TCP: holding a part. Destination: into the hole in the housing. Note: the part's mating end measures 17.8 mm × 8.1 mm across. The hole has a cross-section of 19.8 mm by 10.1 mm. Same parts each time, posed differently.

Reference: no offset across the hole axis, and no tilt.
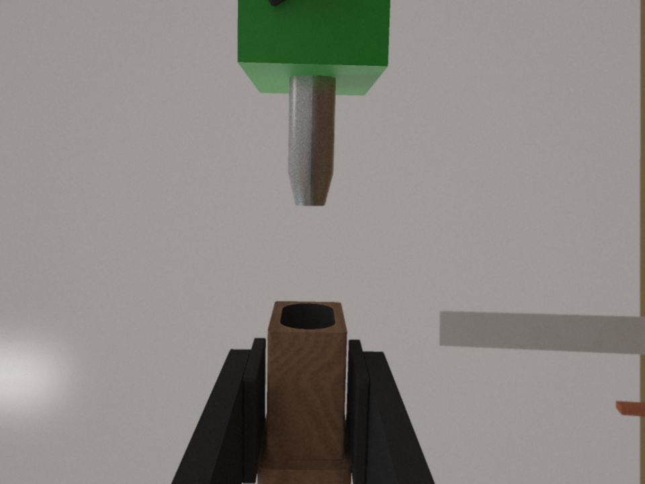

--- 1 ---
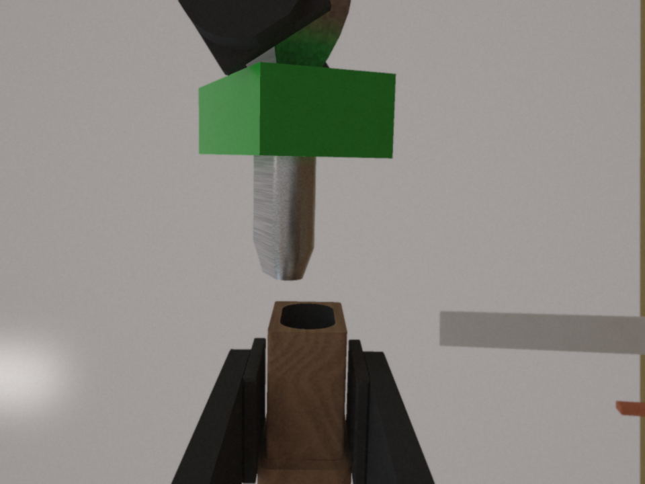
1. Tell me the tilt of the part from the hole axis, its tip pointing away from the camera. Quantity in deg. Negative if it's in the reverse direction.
1
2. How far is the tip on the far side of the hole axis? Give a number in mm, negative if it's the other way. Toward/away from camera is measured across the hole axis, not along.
-0.1
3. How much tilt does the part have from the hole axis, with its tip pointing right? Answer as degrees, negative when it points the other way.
0
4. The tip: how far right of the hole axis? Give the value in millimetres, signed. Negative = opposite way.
-5.0
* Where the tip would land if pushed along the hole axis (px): (281, 315)
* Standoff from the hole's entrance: 7.8 mm

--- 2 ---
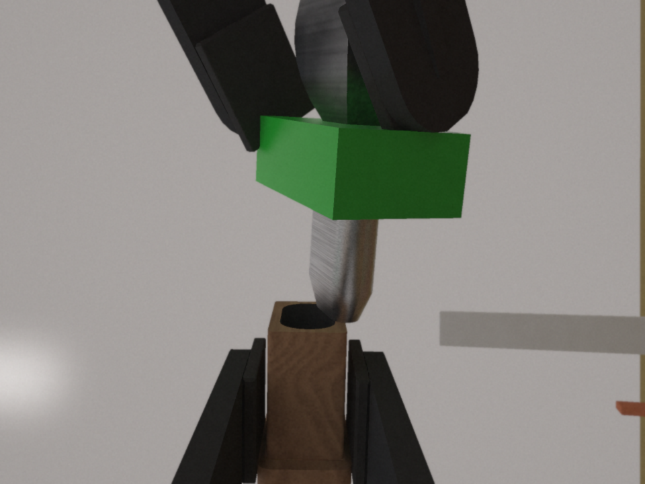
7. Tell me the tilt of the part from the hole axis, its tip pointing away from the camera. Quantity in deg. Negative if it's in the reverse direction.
6
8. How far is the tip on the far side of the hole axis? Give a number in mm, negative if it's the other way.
0.1
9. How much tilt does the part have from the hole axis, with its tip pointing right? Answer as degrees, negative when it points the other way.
-2
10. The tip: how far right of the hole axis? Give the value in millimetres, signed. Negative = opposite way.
5.6
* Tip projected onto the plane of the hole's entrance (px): (337, 315)
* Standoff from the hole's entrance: 0.8 mm

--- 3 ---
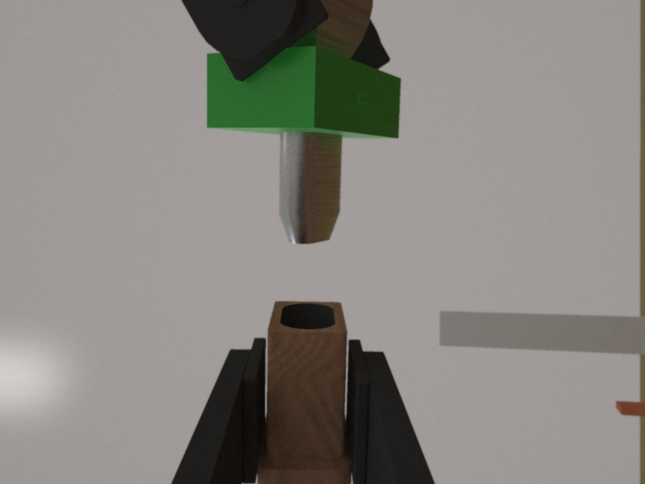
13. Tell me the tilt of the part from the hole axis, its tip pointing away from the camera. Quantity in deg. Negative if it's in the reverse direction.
0
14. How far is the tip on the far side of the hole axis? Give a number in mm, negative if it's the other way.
13.5
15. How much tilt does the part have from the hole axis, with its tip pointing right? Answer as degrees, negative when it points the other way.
0
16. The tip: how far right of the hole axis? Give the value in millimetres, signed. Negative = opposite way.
0.1
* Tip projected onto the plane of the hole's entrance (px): (308, 299)
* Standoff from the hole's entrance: 12.6 mm

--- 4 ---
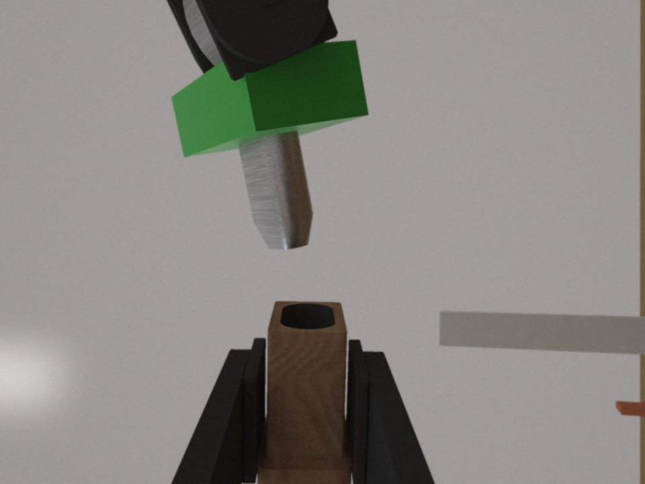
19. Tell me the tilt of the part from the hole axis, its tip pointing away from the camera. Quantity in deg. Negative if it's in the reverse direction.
-1
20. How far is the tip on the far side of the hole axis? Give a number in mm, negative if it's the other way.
10.1
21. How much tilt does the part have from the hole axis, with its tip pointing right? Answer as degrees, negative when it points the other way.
12
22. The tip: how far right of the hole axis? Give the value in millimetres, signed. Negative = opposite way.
-4.1
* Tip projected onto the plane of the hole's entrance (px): (287, 302)
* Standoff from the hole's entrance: 11.8 mm

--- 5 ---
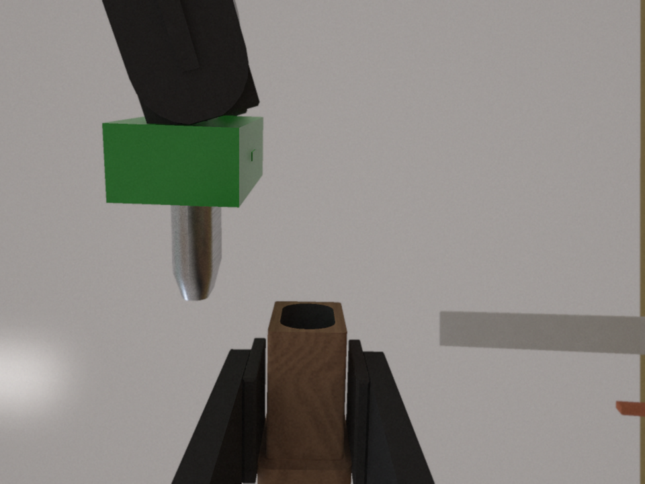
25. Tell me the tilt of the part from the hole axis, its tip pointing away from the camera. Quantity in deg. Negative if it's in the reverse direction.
7
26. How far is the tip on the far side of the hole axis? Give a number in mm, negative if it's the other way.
14.5
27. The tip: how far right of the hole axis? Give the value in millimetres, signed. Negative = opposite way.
-21.6
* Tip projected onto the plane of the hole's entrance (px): (198, 298)
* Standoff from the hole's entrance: 1.6 mm

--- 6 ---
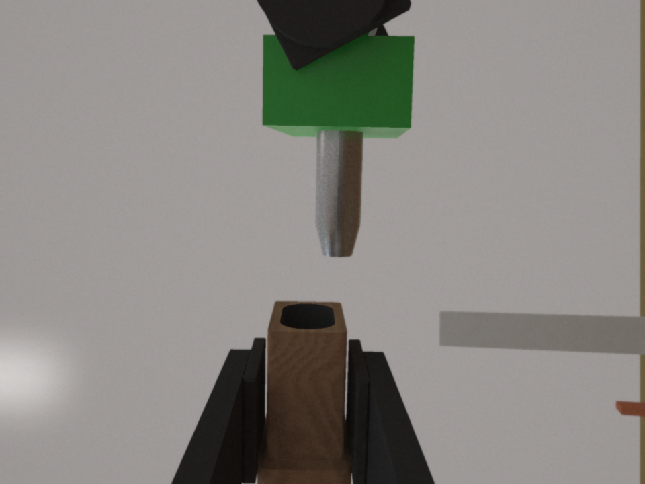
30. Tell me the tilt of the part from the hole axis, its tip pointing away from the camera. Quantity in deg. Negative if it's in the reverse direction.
0
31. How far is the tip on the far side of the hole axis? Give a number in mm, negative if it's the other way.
-0.1
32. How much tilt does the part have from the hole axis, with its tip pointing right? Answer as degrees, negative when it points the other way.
0
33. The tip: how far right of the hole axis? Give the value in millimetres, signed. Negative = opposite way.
5.4
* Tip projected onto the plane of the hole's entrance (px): (336, 316)
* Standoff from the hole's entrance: 12.2 mm

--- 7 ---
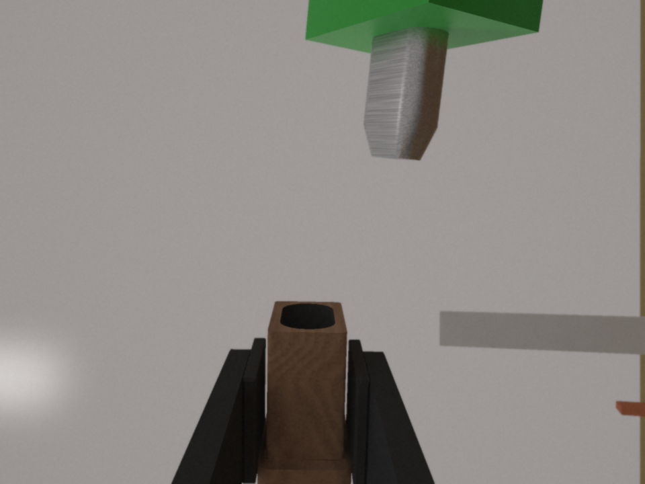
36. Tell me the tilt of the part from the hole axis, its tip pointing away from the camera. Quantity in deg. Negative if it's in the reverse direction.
-1
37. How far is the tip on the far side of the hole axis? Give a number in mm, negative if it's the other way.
2.1
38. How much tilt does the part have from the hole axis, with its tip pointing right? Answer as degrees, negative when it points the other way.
-4
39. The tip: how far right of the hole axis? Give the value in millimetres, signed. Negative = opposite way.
15.5
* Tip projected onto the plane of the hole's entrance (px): (389, 315)
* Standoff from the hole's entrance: 29.9 mm
